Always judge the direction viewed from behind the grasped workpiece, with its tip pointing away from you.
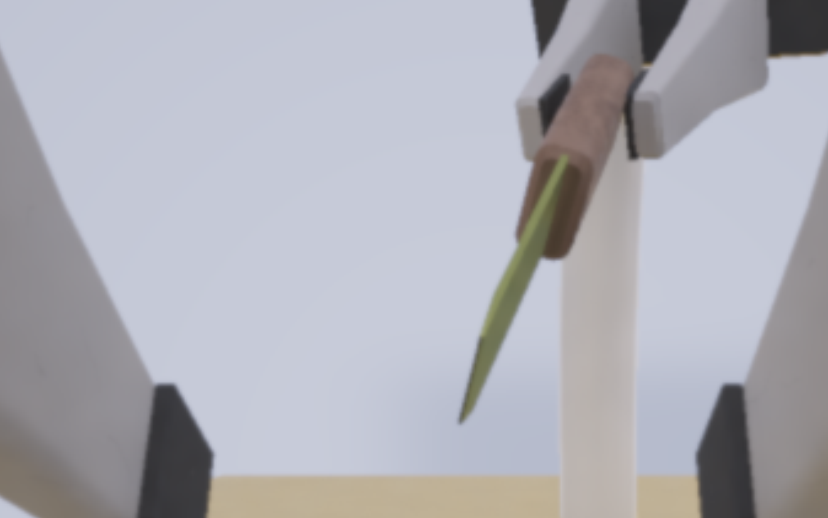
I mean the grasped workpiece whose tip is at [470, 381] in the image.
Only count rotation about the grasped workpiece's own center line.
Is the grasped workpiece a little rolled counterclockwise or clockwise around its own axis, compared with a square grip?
Counterclockwise
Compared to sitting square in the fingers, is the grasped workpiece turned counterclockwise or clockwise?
Counterclockwise
